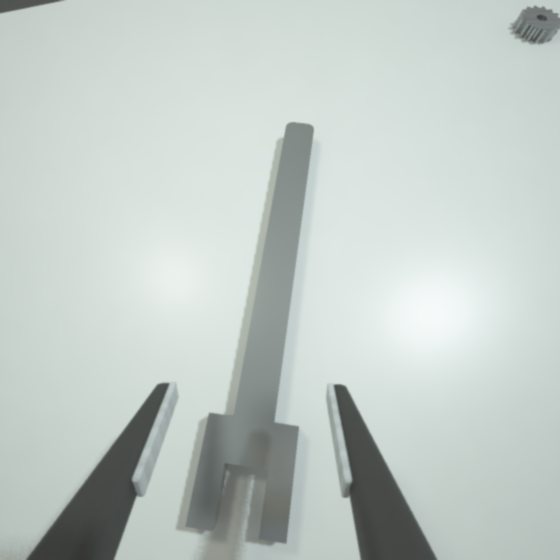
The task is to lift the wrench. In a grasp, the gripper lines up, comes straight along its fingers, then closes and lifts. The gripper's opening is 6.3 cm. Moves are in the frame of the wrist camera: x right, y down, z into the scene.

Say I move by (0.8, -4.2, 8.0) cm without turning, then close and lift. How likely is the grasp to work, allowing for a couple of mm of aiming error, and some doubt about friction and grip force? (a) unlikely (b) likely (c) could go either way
c

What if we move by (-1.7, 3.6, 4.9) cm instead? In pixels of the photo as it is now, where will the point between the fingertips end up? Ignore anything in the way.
(230, 423)

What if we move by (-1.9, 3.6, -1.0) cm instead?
(200, 491)

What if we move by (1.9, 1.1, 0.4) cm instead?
(295, 412)

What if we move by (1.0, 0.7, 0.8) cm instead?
(275, 398)

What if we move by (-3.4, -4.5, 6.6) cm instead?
(207, 282)

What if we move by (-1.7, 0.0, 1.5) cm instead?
(219, 378)

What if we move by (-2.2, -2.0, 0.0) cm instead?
(201, 341)

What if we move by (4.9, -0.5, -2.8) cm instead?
(388, 403)
